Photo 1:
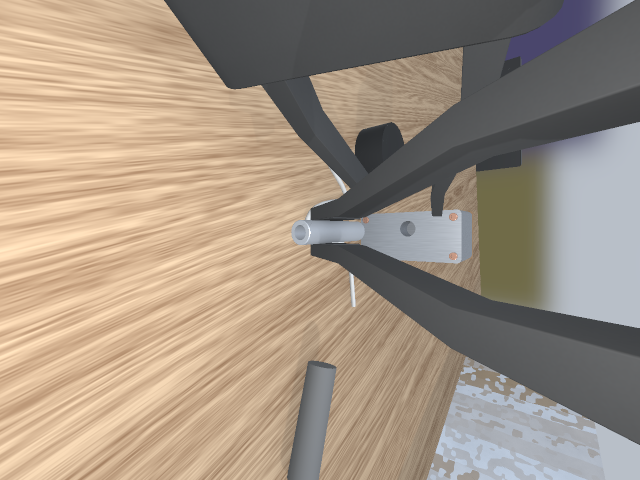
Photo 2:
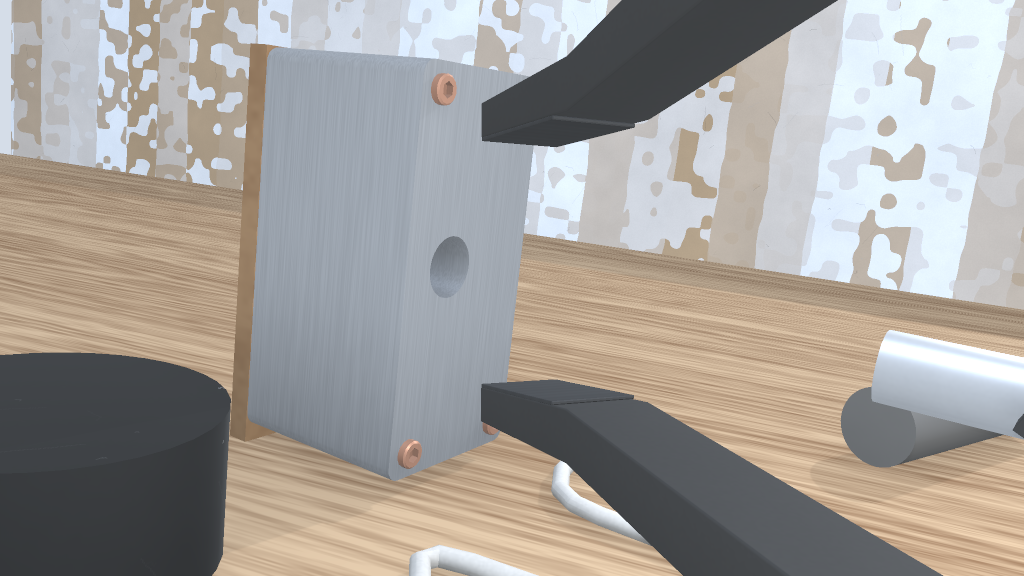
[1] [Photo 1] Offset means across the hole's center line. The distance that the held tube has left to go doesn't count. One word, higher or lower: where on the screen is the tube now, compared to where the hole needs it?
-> lower
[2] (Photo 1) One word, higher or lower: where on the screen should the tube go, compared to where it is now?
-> higher
